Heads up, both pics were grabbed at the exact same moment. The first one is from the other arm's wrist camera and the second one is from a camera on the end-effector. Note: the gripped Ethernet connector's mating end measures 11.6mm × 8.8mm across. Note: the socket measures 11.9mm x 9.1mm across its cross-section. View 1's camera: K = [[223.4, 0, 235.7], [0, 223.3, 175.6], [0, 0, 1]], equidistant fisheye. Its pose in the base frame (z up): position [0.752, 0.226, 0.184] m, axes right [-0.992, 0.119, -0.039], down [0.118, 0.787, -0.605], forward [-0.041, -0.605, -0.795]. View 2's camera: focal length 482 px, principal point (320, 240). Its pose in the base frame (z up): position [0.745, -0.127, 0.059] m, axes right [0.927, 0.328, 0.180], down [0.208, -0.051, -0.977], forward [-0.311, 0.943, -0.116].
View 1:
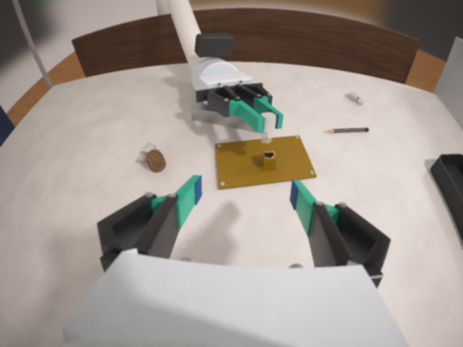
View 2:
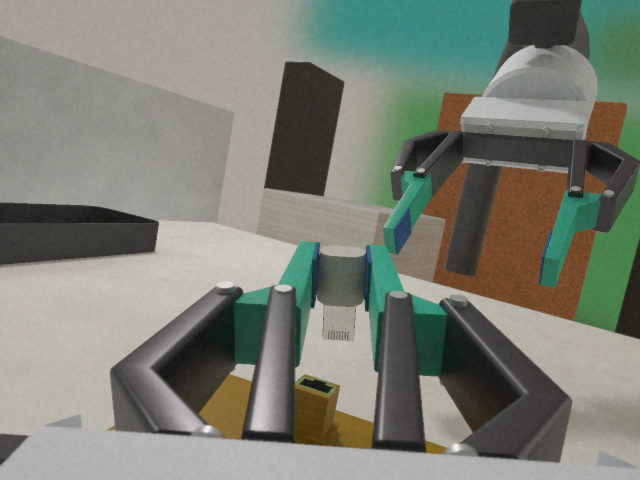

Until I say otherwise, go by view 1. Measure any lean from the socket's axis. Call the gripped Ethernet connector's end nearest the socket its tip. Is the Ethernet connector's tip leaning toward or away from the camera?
It's leaning toward the camera.

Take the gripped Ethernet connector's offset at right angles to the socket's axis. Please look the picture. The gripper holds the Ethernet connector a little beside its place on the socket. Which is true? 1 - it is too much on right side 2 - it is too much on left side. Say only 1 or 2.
2

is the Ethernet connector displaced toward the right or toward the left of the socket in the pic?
toward the left

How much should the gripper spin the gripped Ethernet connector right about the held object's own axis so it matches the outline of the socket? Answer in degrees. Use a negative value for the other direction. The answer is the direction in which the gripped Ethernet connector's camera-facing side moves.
-17

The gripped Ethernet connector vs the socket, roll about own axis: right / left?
Right
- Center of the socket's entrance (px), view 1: (269, 154)
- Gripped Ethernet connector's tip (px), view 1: (265, 141)
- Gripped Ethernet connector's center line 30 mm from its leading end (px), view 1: (268, 117)
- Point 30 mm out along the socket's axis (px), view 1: (271, 136)
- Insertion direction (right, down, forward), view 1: [0.04, 0.61, 0.80]
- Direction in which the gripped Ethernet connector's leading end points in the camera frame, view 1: [-0.02, 0.76, 0.65]
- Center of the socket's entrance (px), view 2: (316, 385)
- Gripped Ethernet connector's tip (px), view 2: (338, 336)
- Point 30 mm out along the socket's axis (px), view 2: (330, 311)
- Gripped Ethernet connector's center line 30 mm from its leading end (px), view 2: (342, 260)
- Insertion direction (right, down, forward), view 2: [-0.18, 0.98, 0.12]
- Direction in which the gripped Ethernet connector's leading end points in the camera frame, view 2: [-0.04, 0.96, 0.28]
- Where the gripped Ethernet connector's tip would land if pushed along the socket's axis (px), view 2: (327, 391)
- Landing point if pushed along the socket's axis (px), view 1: (264, 153)
